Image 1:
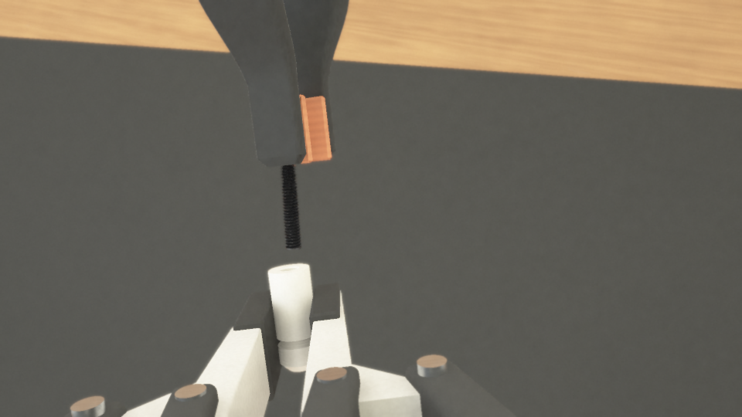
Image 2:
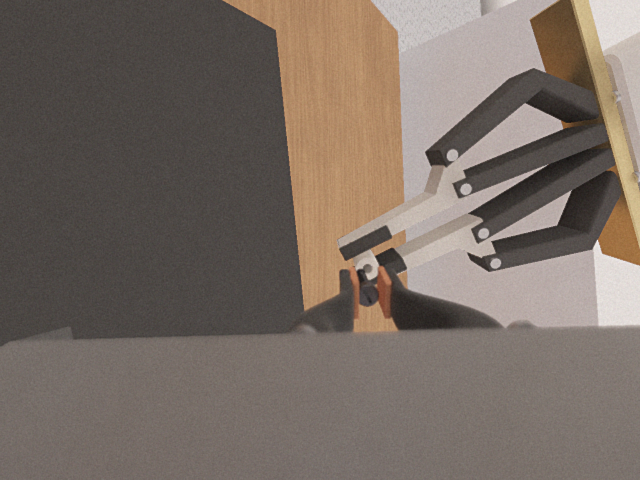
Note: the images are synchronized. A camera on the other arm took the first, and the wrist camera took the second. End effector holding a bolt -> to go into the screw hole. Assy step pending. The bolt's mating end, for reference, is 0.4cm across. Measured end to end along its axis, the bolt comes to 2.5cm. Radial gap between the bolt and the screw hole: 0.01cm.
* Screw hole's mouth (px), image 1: (288, 268)
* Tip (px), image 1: (293, 248)
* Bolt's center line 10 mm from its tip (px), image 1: (290, 206)
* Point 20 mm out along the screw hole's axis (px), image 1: (277, 183)
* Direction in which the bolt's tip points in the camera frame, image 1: [0.05, 0.99, 0.12]
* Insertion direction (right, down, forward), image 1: [0.11, 0.99, 0.11]
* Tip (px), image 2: (360, 272)
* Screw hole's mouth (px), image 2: (367, 268)
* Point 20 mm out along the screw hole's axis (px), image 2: (375, 288)
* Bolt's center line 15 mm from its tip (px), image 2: (364, 285)
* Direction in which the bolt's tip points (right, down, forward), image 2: [0.02, -0.19, 0.98]
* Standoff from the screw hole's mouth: 4 mm
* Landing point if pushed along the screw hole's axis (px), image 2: (359, 269)
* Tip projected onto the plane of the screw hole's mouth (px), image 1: (295, 265)

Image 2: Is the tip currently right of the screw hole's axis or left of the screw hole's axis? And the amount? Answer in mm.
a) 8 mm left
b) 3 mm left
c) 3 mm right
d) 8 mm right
b

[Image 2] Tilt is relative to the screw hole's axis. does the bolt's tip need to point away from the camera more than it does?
no
